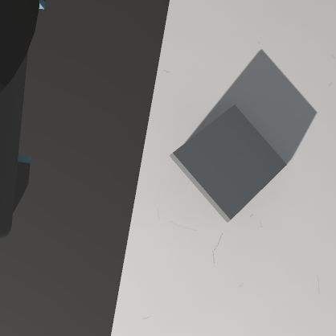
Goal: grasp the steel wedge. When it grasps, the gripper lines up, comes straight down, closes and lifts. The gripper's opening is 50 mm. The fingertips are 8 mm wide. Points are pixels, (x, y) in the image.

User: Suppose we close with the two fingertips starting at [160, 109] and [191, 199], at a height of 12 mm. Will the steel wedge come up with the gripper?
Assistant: No.
